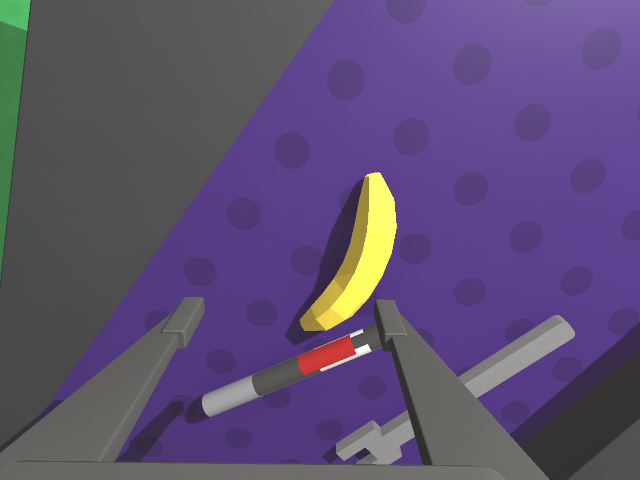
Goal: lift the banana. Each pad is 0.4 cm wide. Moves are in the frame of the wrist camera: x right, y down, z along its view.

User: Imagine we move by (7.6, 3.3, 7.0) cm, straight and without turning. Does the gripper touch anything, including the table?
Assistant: No.

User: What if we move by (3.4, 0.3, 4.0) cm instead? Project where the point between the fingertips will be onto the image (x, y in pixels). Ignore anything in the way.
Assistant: (364, 299)

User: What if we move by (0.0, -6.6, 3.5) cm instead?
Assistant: (294, 157)

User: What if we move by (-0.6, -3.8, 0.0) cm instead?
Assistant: (274, 210)

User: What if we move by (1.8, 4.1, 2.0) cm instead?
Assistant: (332, 391)
